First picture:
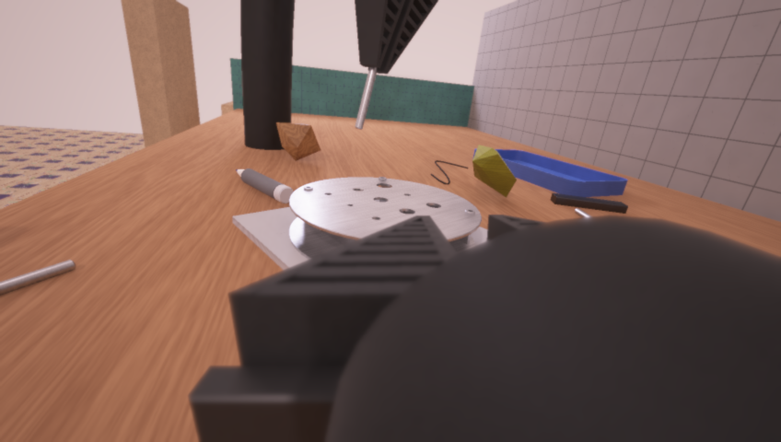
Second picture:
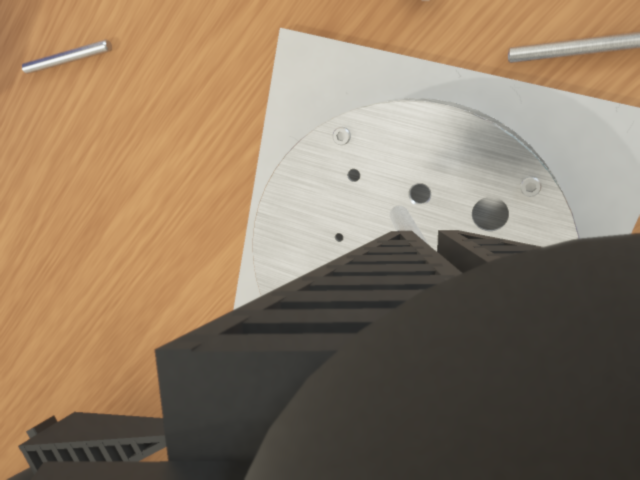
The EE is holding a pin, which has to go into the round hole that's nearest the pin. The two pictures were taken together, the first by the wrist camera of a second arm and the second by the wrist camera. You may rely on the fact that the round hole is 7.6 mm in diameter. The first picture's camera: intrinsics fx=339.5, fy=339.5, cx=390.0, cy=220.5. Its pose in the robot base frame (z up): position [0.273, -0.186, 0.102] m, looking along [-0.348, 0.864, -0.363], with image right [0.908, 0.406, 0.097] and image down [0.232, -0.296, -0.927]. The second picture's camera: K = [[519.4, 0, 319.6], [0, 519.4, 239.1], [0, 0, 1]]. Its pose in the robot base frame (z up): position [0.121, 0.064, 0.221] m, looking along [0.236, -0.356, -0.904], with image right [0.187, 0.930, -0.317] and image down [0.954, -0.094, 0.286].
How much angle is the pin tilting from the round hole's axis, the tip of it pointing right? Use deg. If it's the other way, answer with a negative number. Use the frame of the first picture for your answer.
-11

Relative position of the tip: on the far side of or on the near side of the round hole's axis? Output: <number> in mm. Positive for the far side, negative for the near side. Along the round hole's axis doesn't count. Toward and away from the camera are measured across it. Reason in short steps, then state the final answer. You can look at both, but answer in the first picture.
The first picture: tip at (358, 128), round hole at (358, 189)
The second picture: tip at (398, 214), round hole at (419, 194)
Let g be the gap along the axis, d the offset away from the first picture's camera, and s the offset to the right in the first picture
s ≈ -2.5 mm
In the first picture it looks 42.6 mm out along the axis: 0.96 g + 0.28 d = 42.6
In the second picture it looks 8.3 mm out along the axis: 0.25 g - 0.91 d + 0.33 s = 8.3
Solving: g = 43.8 mm, d = 2.0 mm
Answer: 2.0

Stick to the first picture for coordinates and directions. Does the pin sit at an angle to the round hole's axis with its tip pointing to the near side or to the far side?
Near side
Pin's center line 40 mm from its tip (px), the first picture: (372, 72)
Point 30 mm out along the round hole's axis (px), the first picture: (360, 149)
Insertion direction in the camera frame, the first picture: [-0.10, 0.93, 0.36]
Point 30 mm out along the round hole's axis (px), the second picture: (406, 213)
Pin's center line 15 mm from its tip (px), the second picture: (405, 227)
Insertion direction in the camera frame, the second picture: [0.32, -0.29, 0.90]
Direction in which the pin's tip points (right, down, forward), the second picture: [0.02, -0.29, 0.96]
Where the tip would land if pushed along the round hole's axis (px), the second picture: (419, 185)
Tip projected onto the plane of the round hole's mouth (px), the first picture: (354, 188)
